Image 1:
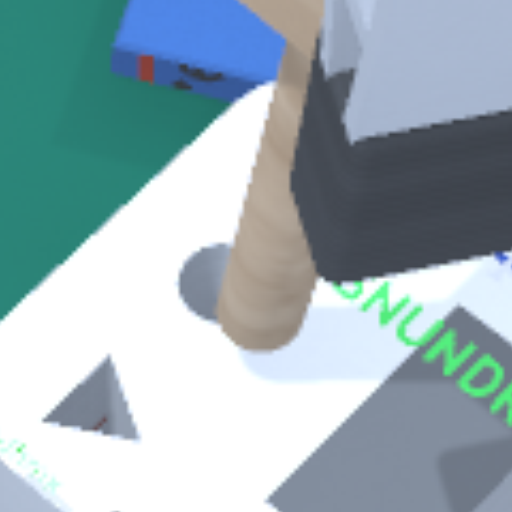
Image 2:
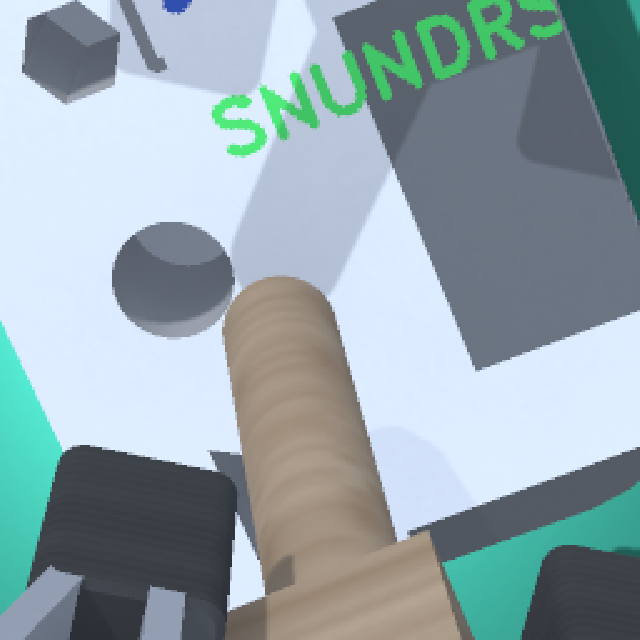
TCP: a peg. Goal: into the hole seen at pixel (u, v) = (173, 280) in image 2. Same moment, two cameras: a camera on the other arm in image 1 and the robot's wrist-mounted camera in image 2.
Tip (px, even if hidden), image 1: (258, 316)
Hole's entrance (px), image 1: (224, 283)
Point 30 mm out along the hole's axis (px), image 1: (250, 118)
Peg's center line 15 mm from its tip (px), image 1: (279, 250)
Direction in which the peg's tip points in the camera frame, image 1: [0.00, 0.29, 0.96]
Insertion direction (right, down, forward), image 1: [0.03, 0.38, 0.92]
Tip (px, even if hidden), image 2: (279, 325)
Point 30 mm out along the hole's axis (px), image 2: (148, 418)
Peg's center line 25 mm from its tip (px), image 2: (306, 450)
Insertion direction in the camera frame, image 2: [-0.01, -0.41, 0.91]
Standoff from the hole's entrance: 0.0075 m
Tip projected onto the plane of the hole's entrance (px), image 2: (281, 294)
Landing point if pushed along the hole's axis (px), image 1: (251, 352)
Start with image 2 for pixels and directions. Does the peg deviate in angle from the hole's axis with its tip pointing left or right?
Left
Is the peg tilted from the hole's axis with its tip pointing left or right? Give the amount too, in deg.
6° left
